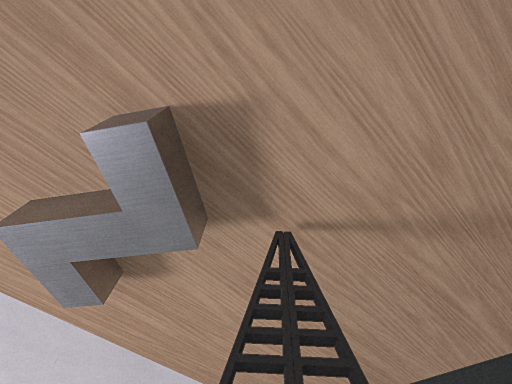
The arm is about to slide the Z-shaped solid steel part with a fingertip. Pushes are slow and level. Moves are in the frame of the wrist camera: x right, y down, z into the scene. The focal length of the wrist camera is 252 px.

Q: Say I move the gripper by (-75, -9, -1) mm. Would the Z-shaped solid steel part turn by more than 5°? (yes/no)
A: no

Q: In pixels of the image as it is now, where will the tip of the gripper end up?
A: (139, 219)

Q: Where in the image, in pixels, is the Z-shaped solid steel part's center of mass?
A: (108, 222)
